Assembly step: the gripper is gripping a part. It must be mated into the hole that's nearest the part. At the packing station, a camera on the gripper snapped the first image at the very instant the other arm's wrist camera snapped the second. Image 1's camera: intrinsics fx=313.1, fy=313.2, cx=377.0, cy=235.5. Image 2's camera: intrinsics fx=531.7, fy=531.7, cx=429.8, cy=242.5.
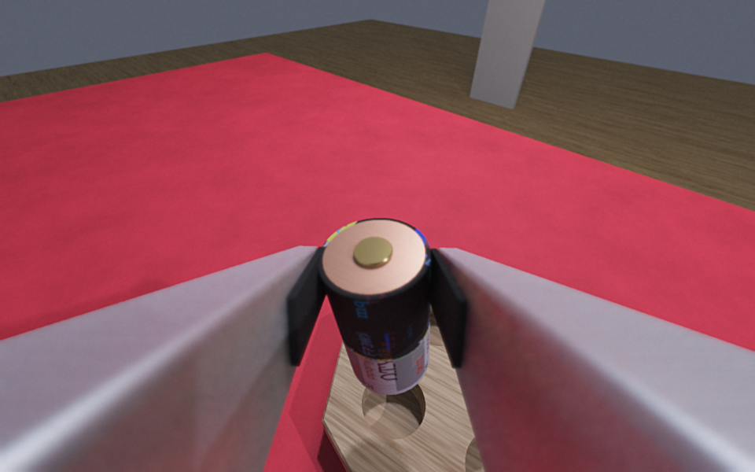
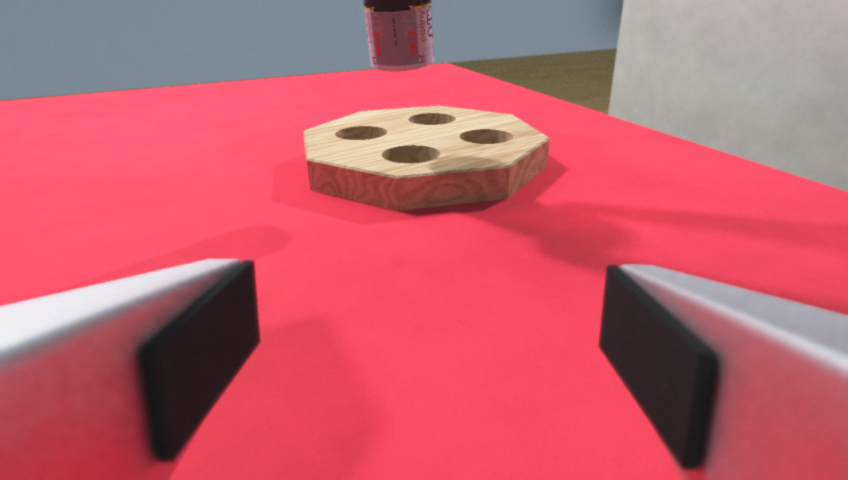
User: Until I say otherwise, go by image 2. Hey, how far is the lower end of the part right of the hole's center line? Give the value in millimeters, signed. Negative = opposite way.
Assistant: -3

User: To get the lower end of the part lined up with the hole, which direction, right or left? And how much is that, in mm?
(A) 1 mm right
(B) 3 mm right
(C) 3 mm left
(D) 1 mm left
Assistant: B

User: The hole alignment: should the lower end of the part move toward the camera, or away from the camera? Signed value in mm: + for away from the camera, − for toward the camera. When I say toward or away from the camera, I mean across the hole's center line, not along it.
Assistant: +3

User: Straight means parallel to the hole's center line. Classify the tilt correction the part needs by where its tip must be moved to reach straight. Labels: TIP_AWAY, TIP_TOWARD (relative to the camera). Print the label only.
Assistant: TIP_TOWARD

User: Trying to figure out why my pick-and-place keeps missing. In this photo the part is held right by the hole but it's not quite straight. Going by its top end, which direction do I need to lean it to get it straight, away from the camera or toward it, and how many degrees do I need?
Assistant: Away from the camera, 5.9°

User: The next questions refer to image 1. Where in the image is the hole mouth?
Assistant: (393, 402)

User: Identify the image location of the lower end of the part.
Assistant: (389, 354)

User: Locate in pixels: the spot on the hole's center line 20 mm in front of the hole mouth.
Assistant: (395, 386)

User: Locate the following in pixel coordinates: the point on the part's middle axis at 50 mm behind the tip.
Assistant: (377, 277)

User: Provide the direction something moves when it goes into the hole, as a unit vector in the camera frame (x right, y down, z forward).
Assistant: [-0.01, 0.74, 0.67]

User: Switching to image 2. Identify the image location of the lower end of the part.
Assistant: (402, 62)

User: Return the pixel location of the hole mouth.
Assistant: (410, 153)

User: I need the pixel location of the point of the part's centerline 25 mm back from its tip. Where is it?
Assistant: (398, 11)

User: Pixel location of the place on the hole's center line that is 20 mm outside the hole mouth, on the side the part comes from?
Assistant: (409, 118)

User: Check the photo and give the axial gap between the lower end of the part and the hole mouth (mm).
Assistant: 50 mm

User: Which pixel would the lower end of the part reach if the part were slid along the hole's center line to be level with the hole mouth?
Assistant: (406, 155)

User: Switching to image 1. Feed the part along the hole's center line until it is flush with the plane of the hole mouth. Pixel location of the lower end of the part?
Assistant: (386, 400)
